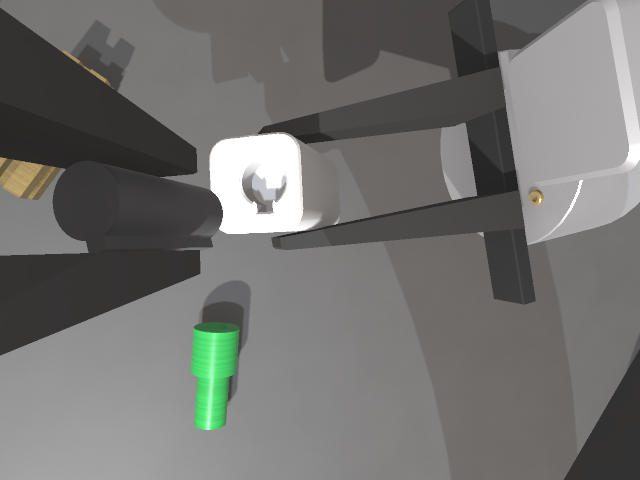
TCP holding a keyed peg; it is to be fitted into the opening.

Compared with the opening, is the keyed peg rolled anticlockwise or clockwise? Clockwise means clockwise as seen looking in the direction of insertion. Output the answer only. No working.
Anticlockwise
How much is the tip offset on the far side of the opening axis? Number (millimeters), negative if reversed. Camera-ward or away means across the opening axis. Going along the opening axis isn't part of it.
0.6
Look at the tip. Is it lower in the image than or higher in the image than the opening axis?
Lower
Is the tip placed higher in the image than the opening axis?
No
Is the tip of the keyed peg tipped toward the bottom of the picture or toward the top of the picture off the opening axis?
Down
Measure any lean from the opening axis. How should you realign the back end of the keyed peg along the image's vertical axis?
Tilt it down
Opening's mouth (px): (262, 181)
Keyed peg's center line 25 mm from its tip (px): (103, 203)
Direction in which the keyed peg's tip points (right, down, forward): [0.25, 0.01, 0.97]
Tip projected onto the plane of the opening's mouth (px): (255, 217)
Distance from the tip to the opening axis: 9.3 mm
